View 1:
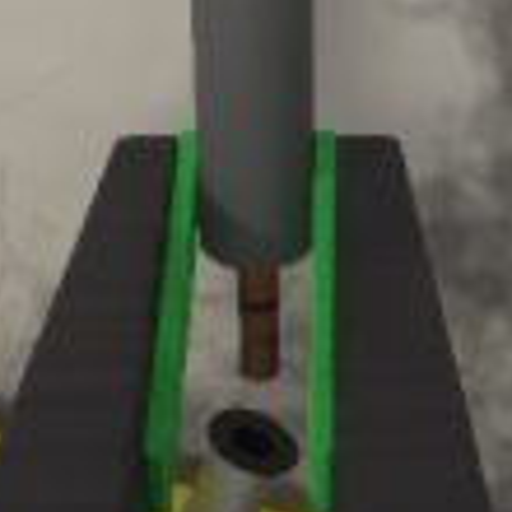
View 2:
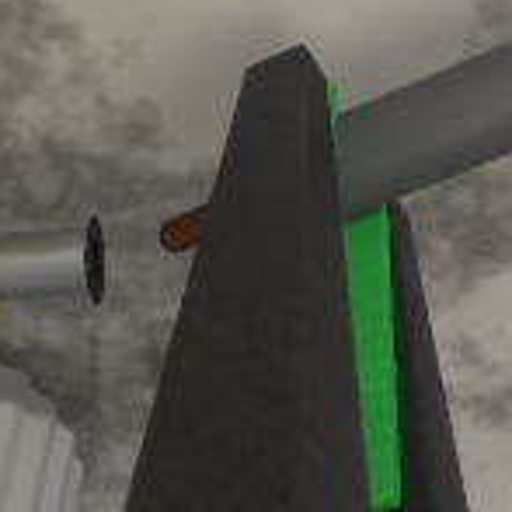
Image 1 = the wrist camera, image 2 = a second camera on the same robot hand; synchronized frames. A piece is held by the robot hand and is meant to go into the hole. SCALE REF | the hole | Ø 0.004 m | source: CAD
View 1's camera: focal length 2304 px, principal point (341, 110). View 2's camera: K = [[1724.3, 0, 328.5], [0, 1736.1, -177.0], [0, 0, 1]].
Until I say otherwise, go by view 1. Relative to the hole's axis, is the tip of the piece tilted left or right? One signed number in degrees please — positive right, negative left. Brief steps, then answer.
Tip at (260, 374)
30 mm back along its center line: (253, 71)
If it were straight, that would be at (386, 96)
The difference has a component of 131.1 px left
At about 12.53 px/mm, that's 131.1 / 12.53 = 10.5 mm
Its tail end leans asin(10.5 / 30) = 20° that way, so its tip points right
Final answer: +20
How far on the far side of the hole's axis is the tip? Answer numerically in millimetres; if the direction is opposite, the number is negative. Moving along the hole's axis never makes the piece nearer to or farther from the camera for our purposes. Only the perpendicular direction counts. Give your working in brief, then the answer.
View 1: tip at (260, 374), hole at (253, 442)
View 2: tip at (165, 239), hole at (95, 260)
Let g be the gap along the axis, d the offset away from view 1's camera, and s the offset to the right in view 1
s ≈ -1.9 mm
In view 1 it looks 5.5 mm out along the axis: 0.79 g + 0.61 d = 5.5
In view 2 it looks 6.9 mm out along the axis: 0.98 g + 0.19 d + 0.09 s = 6.9
Solving: g = 7.3 mm, d = -0.4 mm
Final answer: -0.4
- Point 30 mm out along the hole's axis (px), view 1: (376, 175)
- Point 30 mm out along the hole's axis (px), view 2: (395, 239)
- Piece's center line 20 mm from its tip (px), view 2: (346, 165)
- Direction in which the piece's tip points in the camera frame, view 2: [-0.89, 0.41, 0.19]
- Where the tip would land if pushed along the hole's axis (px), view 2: (92, 244)
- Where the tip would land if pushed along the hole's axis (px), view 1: (232, 436)
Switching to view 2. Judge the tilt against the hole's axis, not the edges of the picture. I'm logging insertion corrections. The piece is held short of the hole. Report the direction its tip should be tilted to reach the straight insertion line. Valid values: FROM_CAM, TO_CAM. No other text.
TO_CAM
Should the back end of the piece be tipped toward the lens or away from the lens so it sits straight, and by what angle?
Away from the lens, 12°
